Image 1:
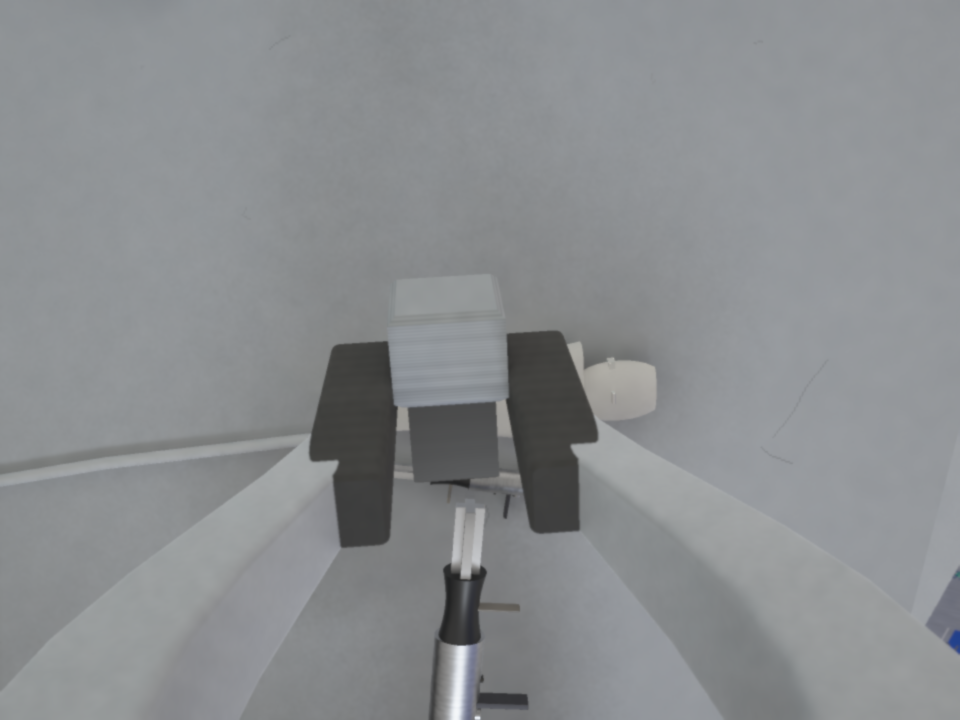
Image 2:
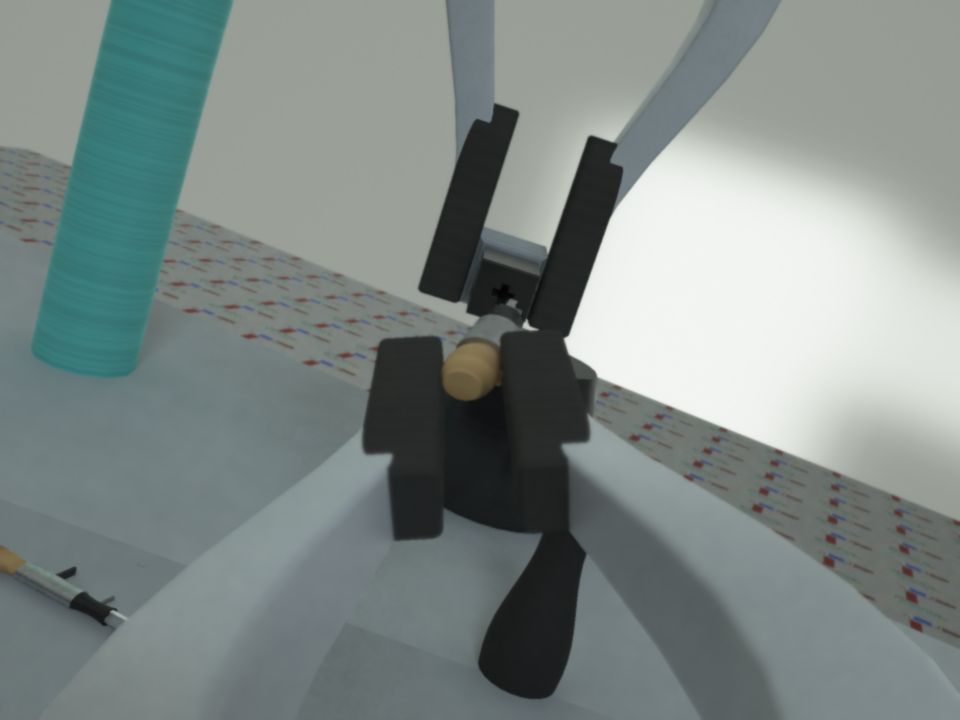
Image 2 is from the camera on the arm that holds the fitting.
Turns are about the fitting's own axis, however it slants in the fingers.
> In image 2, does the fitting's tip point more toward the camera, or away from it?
Away
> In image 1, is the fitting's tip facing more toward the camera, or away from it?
Toward
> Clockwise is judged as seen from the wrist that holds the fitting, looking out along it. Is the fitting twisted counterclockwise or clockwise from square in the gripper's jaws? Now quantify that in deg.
20 degrees clockwise
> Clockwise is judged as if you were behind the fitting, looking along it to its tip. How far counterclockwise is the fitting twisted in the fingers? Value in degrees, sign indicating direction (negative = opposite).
-20
